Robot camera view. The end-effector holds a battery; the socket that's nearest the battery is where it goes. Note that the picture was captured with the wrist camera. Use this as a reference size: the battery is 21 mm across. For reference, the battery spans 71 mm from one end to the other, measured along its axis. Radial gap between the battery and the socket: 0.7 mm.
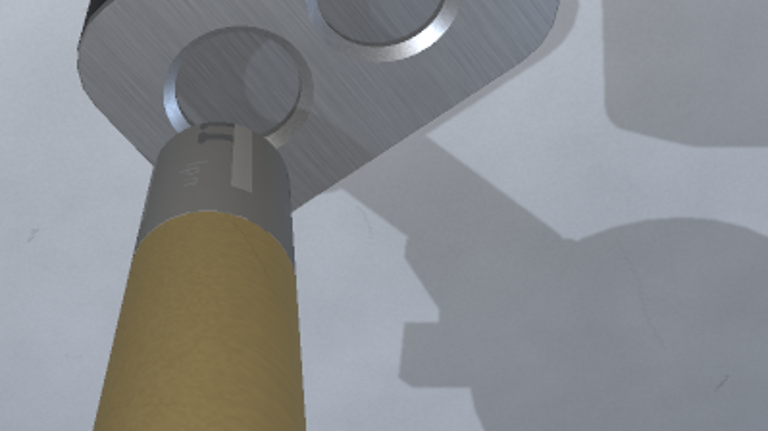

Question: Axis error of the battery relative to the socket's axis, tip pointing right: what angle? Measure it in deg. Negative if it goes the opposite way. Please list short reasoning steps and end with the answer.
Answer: Tip at (220, 183)
30 mm back along its center line: (208, 331)
If it were straight, that would be at (231, 346)
The difference has a component of 21.6 px left
At about 8.61 px/mm, that's 21.6 / 8.61 = 2.5 mm
Its rear end leans asin(2.5 / 30) = 5° that way, so its tip points right
Answer: 5
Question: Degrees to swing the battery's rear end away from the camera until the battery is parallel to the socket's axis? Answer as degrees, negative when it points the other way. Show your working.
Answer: Tip at (220, 183)
30 mm back along its center line: (208, 331)
If it were straight, that would be at (231, 346)
The difference has a component of 15.2 px closer to the camera
At about 6.77 px/mm, that's 15.2 / 6.77 = 2.2 mm
Its rear end leans asin(2.2 / 30) = 4° that way, so its tip points farther from the camera
Answer: 4
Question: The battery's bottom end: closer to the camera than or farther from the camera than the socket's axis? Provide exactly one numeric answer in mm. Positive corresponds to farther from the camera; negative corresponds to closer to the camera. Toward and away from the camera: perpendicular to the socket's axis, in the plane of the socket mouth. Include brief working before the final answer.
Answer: Tip at (220, 183), socket at (238, 94)
Gap along the axis ≈ 20.5 mm
Pushed straight in, it lands at (215, 109)
Its miss has a component of 13.2 px farther from the camera
Scale that way ≈ 4.98 px/mm
Offset = 13.2 / 4.98 = 2.7 mm
Answer: 2.7
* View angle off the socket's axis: 31 degrees
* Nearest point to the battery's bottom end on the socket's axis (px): (247, 165)
